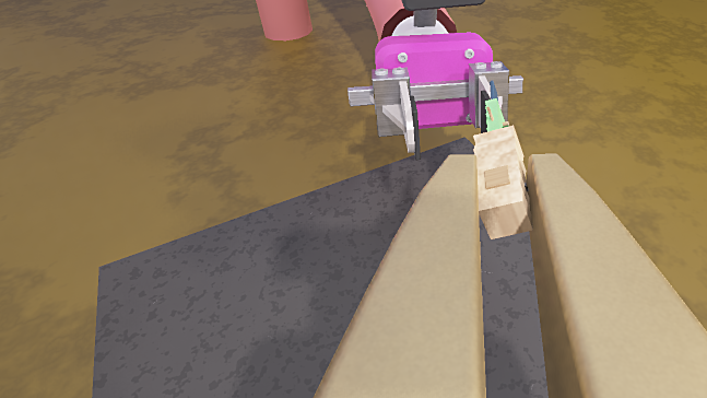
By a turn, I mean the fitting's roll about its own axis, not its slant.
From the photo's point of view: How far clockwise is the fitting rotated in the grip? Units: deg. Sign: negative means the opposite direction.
-18
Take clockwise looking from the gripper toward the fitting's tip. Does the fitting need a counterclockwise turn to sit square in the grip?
No
